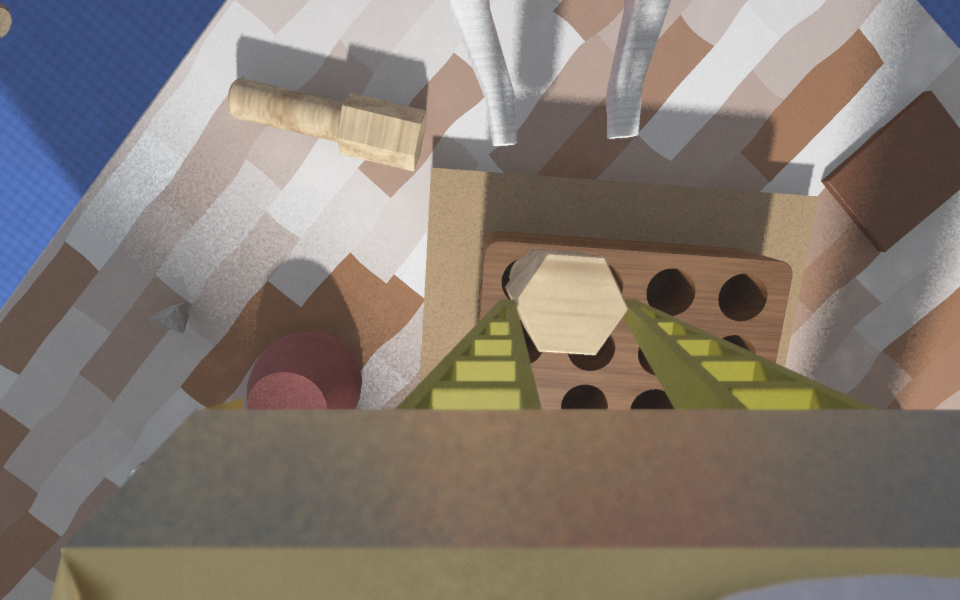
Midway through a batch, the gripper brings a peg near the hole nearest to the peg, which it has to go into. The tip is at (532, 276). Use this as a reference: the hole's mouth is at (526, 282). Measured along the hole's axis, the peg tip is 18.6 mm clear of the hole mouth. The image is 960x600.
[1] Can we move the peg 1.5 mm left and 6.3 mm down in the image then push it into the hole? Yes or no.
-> No. Tilt the peg's rear end 6° down in the image, pivoting on its tip. Then make that move, and push it straight in.
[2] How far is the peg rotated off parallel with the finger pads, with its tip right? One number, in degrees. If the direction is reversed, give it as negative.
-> -1
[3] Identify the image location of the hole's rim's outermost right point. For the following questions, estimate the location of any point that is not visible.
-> (550, 282)
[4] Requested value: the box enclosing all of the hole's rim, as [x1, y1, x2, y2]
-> [501, 257, 550, 306]
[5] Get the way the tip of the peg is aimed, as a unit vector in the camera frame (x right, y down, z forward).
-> [-0.02, -0.12, 0.99]
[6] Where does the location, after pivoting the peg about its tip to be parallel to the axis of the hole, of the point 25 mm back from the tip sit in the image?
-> (536, 286)
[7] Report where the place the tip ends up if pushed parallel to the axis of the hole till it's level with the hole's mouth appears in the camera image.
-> (529, 270)
